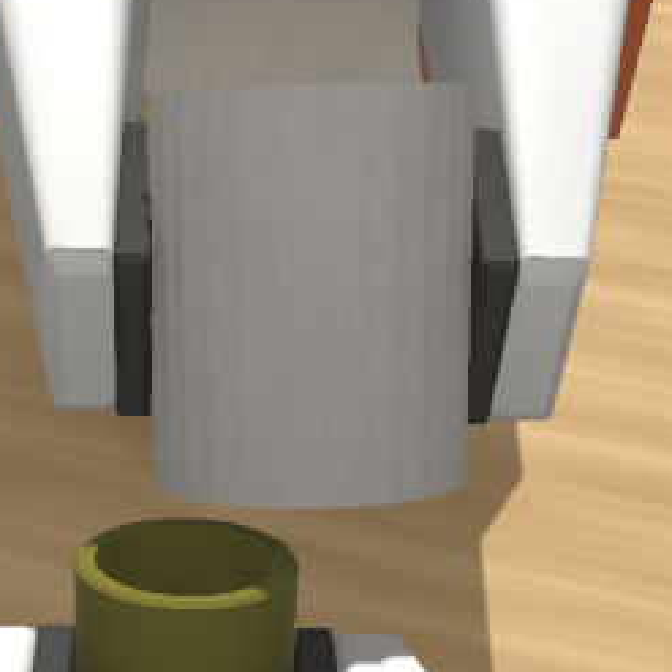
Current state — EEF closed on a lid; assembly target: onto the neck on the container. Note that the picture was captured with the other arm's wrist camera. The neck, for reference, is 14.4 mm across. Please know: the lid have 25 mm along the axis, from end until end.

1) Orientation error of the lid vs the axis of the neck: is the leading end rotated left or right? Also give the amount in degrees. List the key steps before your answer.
Leading end at [308, 480]
20 mm back along its center line: [309, 173]
If it were straight, that would be at [327, 179]
The difference has a component of 16.7 px left
At about 15.84 px/mm, that's 16.7 / 15.84 = 1.1 mm
Its rear end leans asin(1.1 / 20) = 3° that way, so its leading end points right
Answer: right, 3 degrees
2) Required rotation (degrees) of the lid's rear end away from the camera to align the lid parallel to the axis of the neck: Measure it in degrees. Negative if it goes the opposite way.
-11
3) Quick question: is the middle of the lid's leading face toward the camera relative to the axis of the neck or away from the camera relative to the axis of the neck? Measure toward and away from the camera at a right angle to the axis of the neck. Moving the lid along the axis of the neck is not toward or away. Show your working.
Leading end at [308, 480], neck at [186, 558]
Gap along the axis ≈ 2.2 mm
Pushed straight on, it lands at [307, 511]
Its miss has a component of 51.6 px away from the camera
Scale that way ≈ 5.75 px/mm
Offset = 51.6 / 5.75 = 9.0 mm
Answer: away
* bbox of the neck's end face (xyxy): [74, 516, 299, 604]
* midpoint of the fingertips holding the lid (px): [308, 347]
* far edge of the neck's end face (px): [191, 516]
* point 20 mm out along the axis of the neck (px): [195, 243]
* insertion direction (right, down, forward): [-0.01, 0.90, 0.44]
